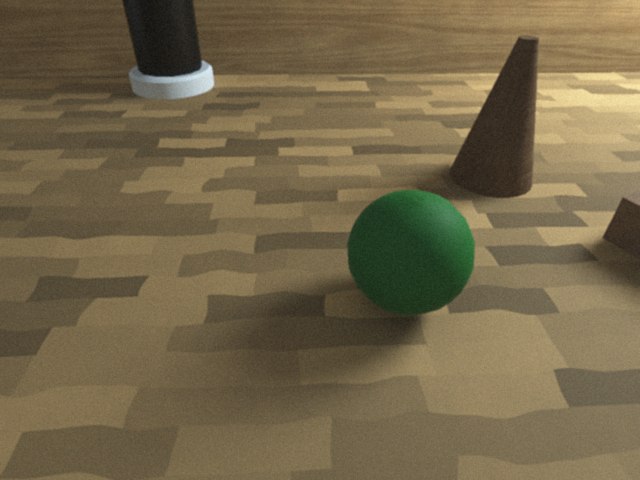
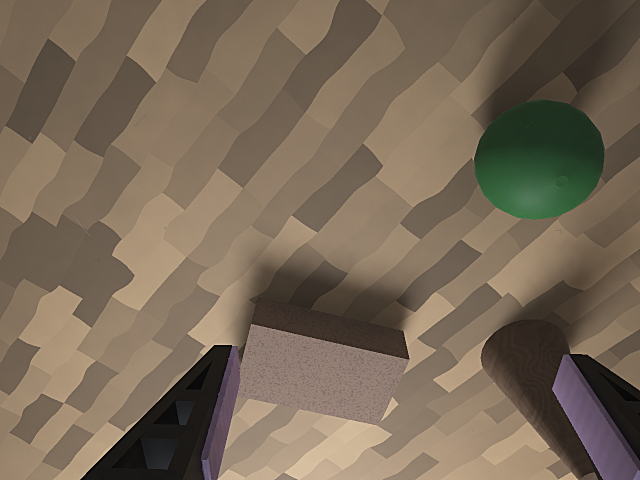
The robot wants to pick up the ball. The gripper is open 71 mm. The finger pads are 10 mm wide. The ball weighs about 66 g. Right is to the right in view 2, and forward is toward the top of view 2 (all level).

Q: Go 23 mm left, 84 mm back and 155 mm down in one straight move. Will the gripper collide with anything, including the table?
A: No.
